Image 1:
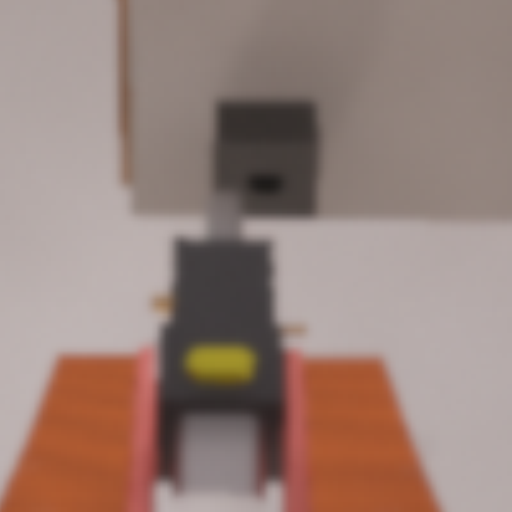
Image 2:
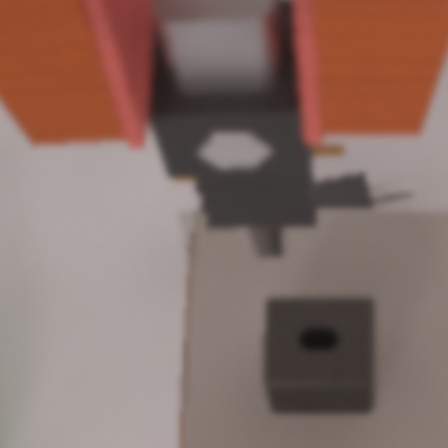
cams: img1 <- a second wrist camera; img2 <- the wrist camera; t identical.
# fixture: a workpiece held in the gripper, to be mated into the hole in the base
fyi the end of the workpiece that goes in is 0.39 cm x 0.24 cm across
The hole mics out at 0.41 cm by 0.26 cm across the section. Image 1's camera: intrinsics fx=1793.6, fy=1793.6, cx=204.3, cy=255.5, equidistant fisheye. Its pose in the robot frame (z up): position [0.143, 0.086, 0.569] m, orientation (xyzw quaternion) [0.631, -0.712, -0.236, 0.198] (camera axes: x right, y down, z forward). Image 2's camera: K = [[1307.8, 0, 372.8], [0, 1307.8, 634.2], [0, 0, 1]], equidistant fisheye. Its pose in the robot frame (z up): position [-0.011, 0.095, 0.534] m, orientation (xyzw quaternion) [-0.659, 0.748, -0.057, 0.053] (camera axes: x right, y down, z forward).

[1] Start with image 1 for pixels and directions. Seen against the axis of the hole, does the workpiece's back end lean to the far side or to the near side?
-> far side
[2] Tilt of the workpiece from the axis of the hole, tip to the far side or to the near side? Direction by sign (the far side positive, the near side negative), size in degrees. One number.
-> -2
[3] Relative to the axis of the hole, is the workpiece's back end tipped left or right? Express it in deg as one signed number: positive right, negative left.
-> 0
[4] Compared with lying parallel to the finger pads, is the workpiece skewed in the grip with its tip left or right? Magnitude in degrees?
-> 0°
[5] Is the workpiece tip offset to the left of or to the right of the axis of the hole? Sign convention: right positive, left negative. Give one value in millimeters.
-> -4
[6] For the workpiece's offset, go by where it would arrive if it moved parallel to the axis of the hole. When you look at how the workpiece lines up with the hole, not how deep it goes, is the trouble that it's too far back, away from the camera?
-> No
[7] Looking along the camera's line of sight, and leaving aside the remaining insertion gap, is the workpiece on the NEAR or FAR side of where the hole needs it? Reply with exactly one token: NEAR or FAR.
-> NEAR
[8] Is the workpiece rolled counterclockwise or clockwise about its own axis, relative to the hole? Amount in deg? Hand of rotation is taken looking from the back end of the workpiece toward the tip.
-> 0°
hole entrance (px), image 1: (265, 183)
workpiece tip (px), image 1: (224, 200)
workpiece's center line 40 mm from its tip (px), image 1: (218, 489)
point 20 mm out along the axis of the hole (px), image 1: (268, 297)
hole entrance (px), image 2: (319, 339)
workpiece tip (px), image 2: (268, 247)
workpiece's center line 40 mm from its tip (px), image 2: (220, 12)
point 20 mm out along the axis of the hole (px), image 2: (309, 253)
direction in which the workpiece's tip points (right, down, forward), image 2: [0.01, 0.12, 0.99]
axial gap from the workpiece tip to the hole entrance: 11 mm
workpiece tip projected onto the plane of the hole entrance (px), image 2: (276, 293)
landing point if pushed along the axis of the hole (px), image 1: (225, 142)
